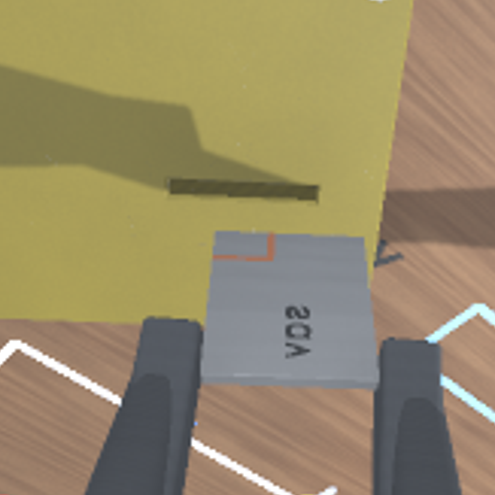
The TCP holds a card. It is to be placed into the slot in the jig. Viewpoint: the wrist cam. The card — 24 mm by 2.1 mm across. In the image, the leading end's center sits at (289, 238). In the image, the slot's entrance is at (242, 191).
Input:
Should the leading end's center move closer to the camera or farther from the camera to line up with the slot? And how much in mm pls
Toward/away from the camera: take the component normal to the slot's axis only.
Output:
2.7 mm closer
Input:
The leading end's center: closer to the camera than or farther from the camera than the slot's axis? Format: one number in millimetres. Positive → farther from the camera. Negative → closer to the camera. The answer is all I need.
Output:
2.7
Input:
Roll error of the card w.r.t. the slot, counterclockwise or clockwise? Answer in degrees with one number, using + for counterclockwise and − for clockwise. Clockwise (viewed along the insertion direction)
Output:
0
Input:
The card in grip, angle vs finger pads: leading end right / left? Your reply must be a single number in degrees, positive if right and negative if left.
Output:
-4
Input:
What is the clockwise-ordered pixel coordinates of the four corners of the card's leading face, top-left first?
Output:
(215, 229), (363, 236), (362, 246), (215, 240)
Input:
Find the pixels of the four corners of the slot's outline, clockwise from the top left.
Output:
(166, 180), (317, 186), (315, 202), (167, 195)
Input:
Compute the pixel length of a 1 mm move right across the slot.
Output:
6.0
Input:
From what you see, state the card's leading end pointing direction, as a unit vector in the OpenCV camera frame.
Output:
[0.00, -0.65, 0.76]
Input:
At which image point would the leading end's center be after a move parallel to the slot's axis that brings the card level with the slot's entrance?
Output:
(289, 206)
